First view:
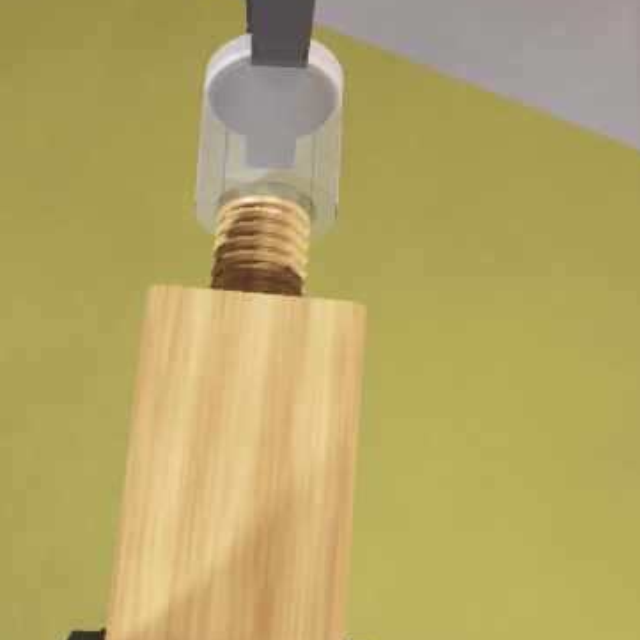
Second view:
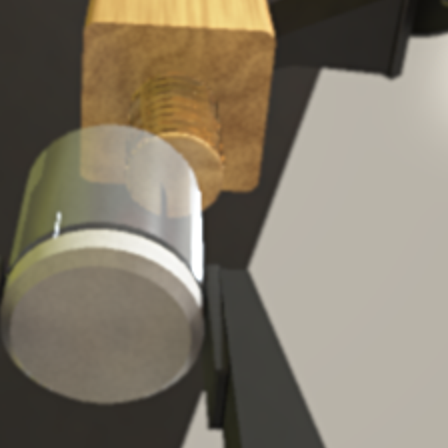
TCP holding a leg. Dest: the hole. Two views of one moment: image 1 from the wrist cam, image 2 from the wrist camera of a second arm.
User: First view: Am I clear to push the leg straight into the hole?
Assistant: No. Shift the leg 9.4 mm away from the viewer. Then push it straight in.
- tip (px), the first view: [263, 218]
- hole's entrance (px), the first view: [265, 212]
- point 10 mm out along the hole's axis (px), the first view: [262, 262]
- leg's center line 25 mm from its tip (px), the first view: [251, 355]
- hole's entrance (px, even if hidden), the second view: [112, 198]
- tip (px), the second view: [174, 178]
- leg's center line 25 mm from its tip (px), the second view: [173, 101]
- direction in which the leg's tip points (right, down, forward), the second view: [-0.07, 0.46, -0.88]
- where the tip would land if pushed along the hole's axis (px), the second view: [174, 204]
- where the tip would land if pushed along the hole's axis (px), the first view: [266, 182]
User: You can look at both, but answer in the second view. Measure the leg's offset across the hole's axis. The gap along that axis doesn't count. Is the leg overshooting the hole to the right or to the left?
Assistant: right
